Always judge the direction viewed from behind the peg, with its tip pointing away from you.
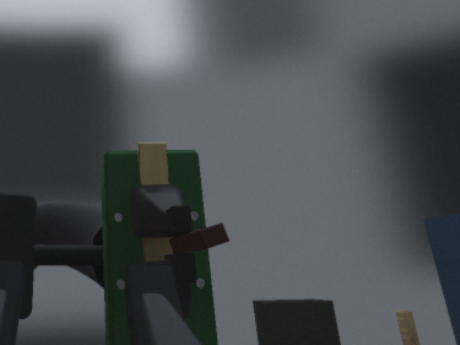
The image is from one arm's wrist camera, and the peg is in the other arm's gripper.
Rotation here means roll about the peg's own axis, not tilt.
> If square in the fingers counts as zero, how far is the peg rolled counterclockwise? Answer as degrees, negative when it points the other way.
-16
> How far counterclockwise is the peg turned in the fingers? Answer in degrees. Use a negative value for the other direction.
-16
